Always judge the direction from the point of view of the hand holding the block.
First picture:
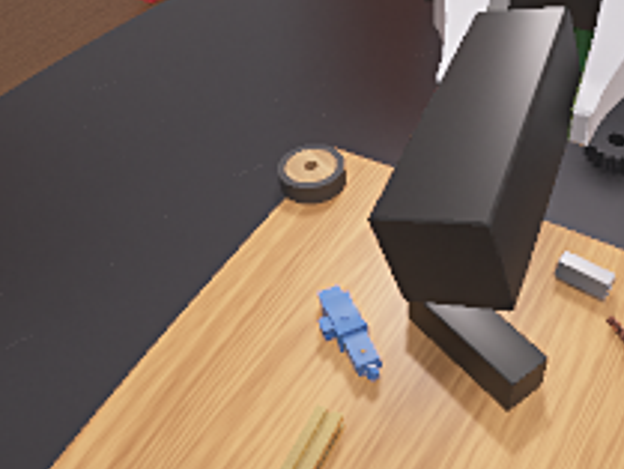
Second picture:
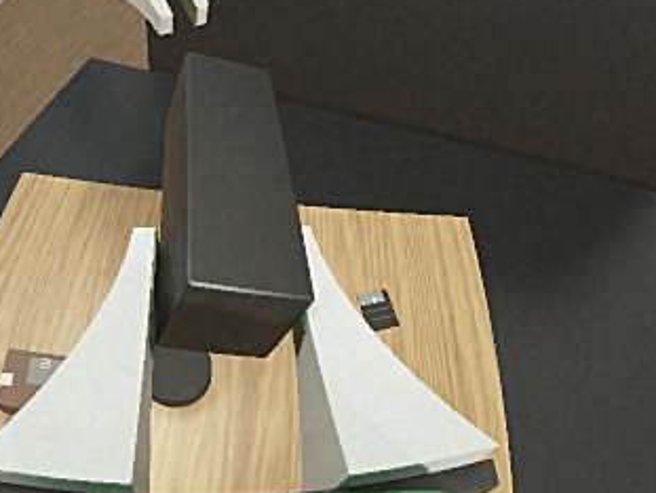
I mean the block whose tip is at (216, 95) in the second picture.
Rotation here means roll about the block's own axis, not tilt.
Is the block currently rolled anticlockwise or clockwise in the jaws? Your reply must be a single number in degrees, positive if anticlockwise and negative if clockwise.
-15
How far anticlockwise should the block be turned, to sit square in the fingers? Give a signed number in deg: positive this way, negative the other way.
15
